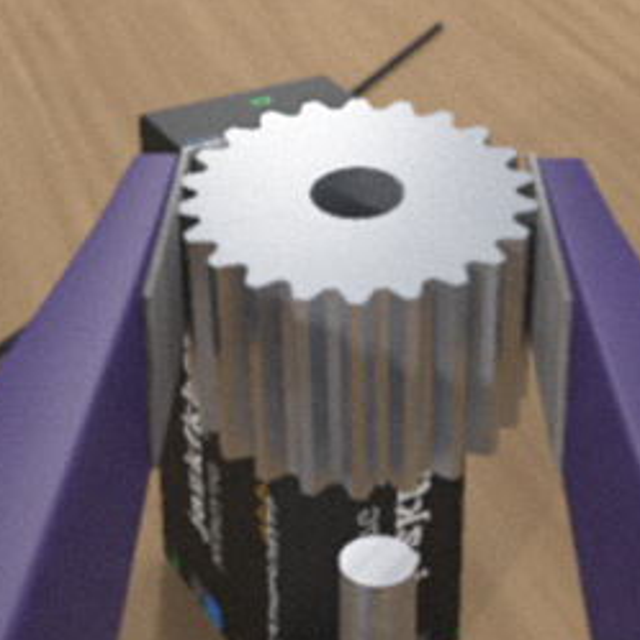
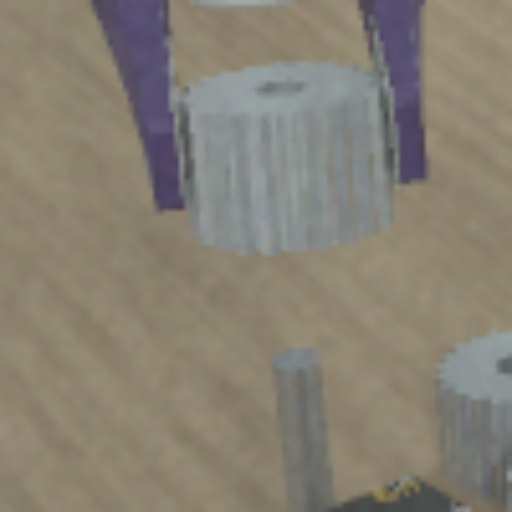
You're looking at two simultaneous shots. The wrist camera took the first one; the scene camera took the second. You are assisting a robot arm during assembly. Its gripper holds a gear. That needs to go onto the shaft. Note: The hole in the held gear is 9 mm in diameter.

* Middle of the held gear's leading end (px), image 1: [359, 379]
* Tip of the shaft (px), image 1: [378, 560]
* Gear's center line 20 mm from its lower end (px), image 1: [357, 216]
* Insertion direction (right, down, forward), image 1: [-0.01, 0.91, 0.41]
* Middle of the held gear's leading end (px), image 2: [294, 223]
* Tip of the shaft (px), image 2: [295, 358]
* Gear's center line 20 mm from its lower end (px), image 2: [282, 104]
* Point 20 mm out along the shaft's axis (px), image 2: [284, 249]
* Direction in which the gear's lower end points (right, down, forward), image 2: [0.06, 0.95, 0.32]
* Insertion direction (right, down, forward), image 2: [0.06, 0.90, 0.43]
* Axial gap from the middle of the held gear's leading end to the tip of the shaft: 0.0238 m
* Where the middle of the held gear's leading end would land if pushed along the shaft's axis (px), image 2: [307, 354]
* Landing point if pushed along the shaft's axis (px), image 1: [359, 567]

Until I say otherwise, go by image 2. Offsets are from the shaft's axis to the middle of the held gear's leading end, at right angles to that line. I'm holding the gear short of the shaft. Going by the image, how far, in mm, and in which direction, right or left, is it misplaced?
2.0 mm, right

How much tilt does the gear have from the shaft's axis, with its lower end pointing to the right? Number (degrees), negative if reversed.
-1

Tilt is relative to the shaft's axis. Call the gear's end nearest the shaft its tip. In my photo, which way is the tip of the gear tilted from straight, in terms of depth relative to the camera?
Toward the camera

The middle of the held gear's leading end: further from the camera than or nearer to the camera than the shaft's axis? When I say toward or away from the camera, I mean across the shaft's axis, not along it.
Further

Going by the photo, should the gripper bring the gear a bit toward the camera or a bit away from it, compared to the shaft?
A bit toward the camera, 1.2 mm.
